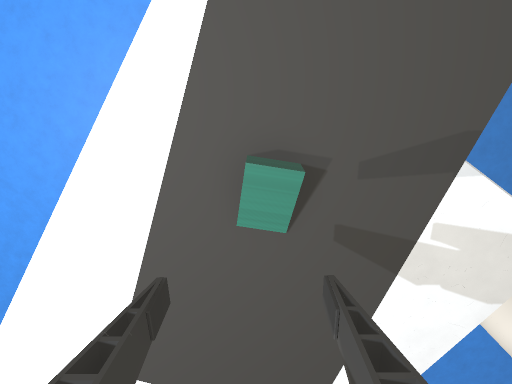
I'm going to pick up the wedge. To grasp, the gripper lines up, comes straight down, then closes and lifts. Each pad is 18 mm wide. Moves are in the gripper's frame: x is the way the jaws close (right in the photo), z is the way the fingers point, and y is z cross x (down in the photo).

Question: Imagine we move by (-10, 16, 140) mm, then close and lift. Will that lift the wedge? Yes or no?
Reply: No

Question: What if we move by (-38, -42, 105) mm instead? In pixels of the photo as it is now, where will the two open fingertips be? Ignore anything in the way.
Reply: (155, 172) and (255, 170)

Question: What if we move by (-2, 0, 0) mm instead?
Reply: (165, 290) and (319, 288)

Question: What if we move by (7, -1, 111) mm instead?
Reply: (212, 212) and (305, 210)

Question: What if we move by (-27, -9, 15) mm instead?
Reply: (130, 263) and (273, 261)
